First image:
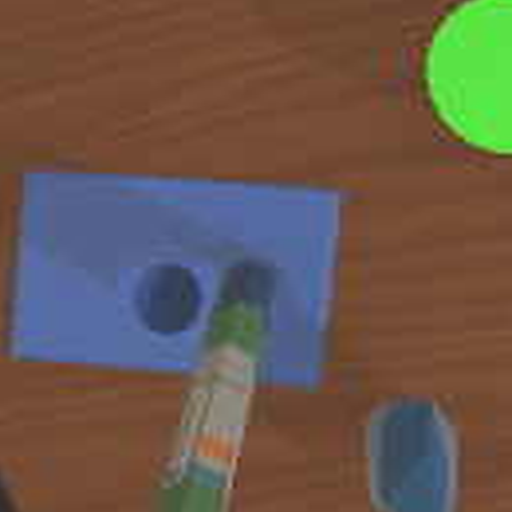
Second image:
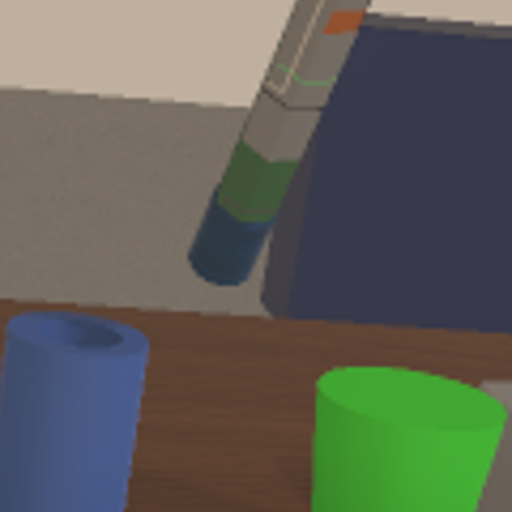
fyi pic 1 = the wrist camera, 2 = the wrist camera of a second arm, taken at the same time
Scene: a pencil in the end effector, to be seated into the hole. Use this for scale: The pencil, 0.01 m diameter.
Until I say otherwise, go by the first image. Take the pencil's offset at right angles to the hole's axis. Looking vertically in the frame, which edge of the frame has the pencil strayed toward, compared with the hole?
The top edge
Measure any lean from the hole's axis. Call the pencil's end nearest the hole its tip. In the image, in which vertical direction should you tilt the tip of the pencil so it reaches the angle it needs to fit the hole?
Down
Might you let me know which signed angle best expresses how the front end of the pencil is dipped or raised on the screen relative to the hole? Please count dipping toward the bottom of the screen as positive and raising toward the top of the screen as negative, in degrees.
-31°
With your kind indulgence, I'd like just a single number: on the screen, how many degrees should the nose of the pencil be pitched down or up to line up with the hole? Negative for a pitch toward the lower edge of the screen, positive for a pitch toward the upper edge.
-31°
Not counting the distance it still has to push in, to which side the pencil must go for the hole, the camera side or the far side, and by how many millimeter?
To the far side, 19 mm.
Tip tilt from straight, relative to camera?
9° away from the camera.
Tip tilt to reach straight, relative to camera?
9° toward the camera.
